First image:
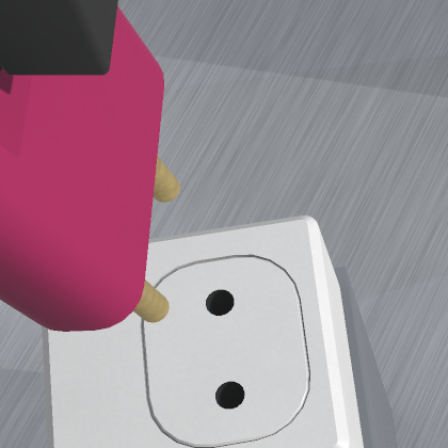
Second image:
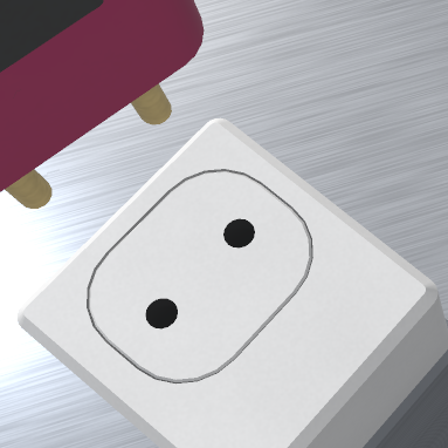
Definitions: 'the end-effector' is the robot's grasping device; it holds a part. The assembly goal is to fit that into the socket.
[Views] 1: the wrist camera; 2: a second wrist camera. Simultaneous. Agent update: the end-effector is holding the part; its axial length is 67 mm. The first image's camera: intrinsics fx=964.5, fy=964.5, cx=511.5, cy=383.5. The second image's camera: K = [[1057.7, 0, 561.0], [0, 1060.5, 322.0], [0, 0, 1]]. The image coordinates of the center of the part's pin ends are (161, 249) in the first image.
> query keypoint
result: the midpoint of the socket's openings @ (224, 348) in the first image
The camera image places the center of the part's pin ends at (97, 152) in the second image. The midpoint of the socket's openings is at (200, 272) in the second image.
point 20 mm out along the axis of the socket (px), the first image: (195, 308)
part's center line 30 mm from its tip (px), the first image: (54, 142)
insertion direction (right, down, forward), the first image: [-0.03, 0.30, 0.95]
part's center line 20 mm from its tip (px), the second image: (42, 86)
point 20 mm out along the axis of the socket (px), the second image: (162, 229)
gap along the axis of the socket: 43.8 mm
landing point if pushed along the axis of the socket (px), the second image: (195, 264)
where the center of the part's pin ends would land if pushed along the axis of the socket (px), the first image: (234, 349)

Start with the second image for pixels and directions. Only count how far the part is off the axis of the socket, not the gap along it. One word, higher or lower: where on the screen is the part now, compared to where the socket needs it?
higher

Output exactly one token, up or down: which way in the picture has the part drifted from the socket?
up

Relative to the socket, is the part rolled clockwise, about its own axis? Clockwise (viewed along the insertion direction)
yes

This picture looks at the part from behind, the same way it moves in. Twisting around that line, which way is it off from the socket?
Clockwise.

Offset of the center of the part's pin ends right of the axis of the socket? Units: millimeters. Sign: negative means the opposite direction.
-1.1

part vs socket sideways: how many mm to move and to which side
1.1 mm, right

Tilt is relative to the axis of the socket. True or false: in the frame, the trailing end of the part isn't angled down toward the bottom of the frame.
False

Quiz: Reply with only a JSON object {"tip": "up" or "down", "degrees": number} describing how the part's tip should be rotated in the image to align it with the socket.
{"tip": "down", "degrees": 4}

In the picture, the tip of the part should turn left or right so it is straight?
right

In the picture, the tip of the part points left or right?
left
